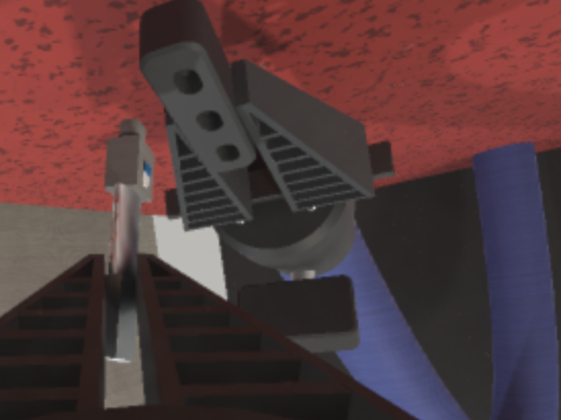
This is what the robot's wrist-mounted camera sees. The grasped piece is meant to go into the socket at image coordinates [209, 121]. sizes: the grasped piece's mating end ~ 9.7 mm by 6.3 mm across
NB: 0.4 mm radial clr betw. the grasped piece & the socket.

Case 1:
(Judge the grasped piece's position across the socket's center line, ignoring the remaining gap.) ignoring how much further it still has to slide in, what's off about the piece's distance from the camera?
it's too close

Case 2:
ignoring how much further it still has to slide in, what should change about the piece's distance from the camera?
make it farther

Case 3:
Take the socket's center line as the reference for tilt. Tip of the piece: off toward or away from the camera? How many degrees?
Toward, 8°

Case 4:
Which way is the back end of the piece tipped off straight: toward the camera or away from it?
The back end is tipped away from the camera.

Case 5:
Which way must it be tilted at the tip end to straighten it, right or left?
left

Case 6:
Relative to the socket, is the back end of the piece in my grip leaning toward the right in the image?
No

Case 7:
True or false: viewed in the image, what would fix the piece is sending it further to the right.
True

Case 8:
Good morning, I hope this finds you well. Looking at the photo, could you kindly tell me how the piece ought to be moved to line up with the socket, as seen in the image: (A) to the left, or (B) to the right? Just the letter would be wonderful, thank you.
B

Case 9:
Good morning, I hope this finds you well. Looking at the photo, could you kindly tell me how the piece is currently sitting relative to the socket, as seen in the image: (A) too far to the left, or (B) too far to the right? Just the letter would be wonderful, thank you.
A

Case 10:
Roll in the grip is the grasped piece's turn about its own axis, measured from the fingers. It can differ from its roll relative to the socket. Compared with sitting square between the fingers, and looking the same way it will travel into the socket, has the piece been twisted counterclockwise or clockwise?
counterclockwise
